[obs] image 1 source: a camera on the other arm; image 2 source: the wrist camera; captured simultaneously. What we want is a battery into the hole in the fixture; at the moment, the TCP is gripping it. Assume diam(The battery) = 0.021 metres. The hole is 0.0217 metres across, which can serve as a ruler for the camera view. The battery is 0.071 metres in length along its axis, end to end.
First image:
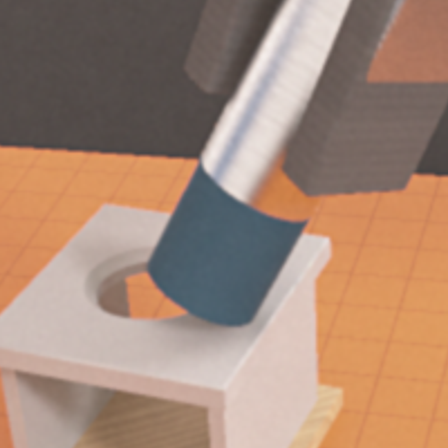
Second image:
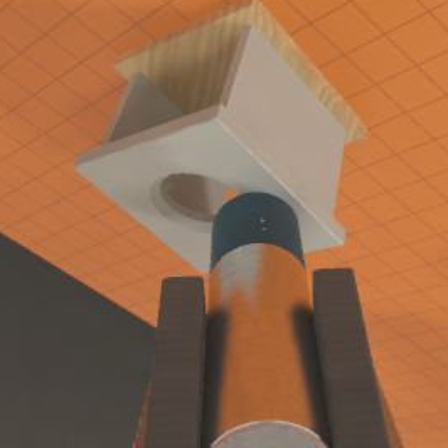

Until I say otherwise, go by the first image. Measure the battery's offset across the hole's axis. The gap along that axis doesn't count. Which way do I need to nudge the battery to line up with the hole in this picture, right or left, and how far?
Left, 8.1 mm

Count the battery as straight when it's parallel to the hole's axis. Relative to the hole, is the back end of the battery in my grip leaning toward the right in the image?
Yes

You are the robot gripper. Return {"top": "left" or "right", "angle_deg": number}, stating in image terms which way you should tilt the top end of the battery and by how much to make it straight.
{"top": "left", "angle_deg": 30}

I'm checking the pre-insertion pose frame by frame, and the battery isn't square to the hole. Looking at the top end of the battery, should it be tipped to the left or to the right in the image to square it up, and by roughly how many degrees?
To the left, about 30°

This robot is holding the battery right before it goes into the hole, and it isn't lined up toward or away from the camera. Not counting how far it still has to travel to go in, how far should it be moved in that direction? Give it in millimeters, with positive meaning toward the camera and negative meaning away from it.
-13.1 mm

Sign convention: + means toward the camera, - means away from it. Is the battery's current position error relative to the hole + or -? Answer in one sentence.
The error is +.

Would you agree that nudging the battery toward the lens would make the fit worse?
Yes
